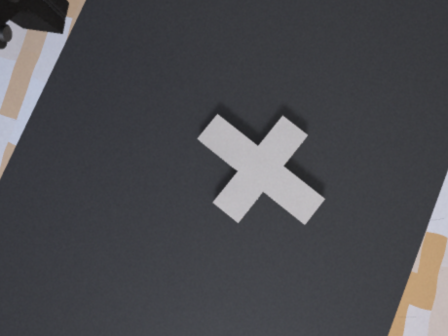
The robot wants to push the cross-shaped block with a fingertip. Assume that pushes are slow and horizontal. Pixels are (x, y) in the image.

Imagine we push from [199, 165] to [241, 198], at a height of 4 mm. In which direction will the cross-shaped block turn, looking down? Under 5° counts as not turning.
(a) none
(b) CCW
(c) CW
b
